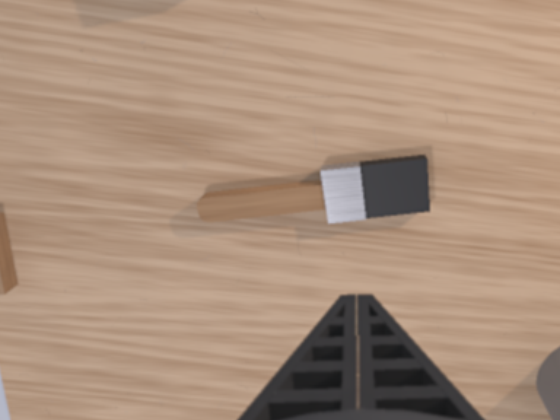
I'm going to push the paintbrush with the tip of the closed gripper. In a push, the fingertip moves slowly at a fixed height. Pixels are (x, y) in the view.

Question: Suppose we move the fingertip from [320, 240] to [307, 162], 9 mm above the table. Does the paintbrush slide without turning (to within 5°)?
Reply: No.
